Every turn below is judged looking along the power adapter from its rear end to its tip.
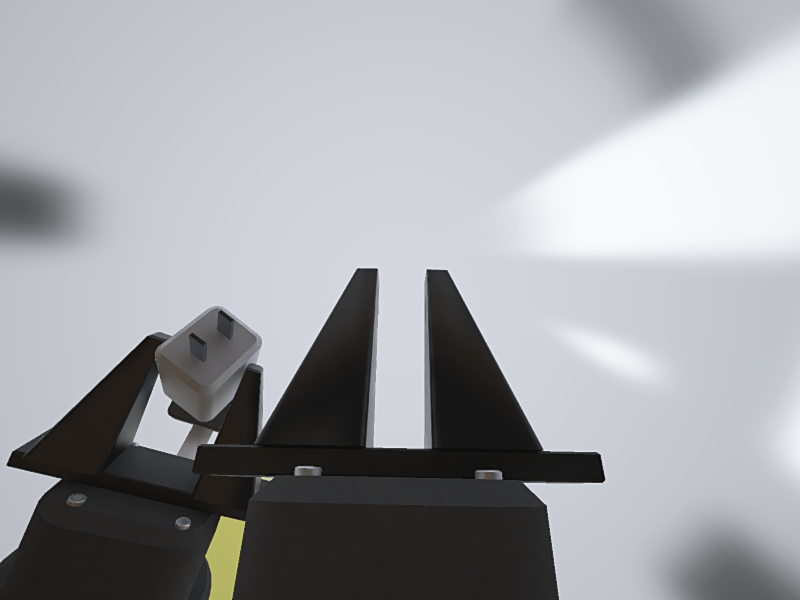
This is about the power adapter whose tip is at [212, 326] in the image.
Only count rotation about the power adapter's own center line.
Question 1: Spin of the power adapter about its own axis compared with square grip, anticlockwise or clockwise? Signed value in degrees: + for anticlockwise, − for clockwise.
21
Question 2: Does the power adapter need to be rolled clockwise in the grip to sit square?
Yes
